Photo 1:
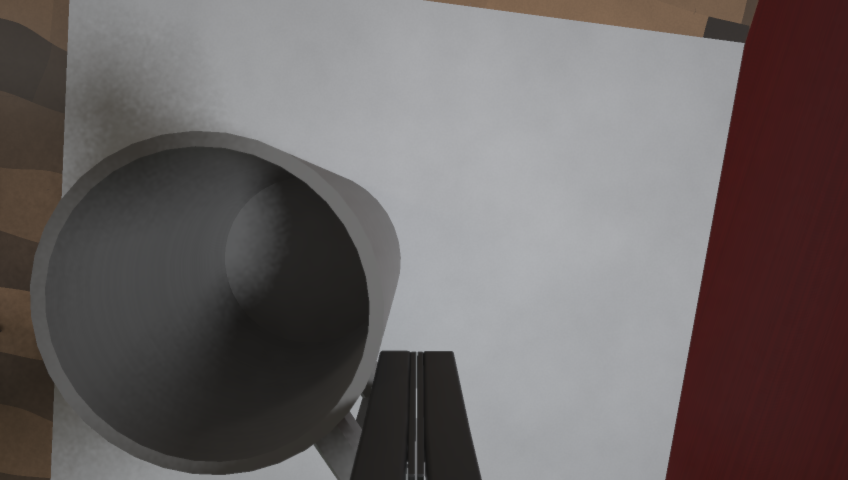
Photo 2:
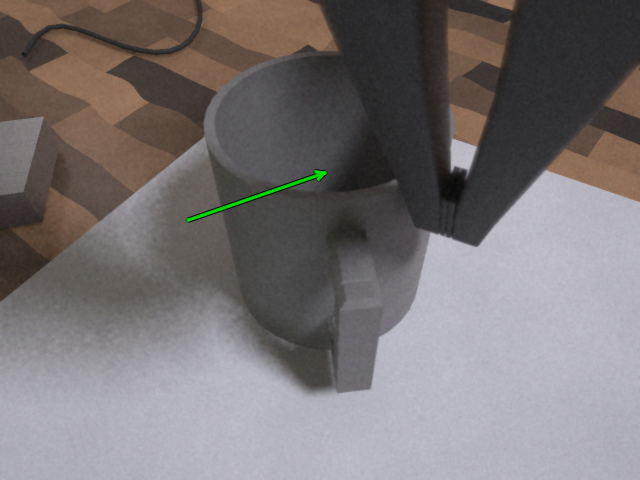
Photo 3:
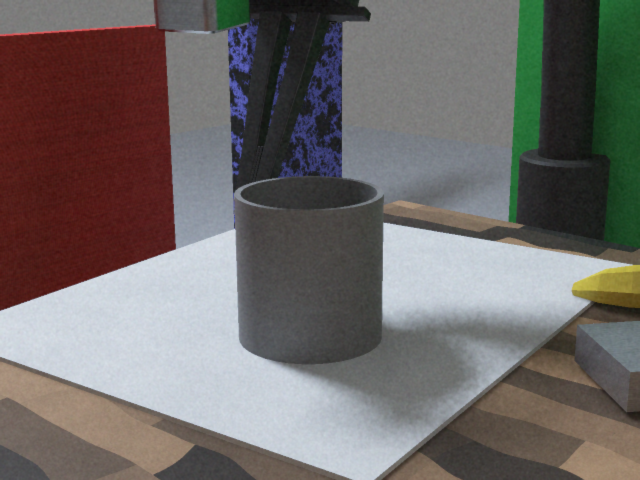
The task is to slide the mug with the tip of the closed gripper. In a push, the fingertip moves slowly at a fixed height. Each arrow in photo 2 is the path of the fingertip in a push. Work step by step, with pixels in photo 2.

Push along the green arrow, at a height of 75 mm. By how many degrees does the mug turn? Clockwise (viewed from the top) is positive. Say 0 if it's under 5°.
Center of mass: (330, 226)
Path: (188, 220) to (324, 173)
Looking along the push, its line passes 9 mm right of the center of mass.
Pushing on the right turns it counterclockwise.
Answer: -20
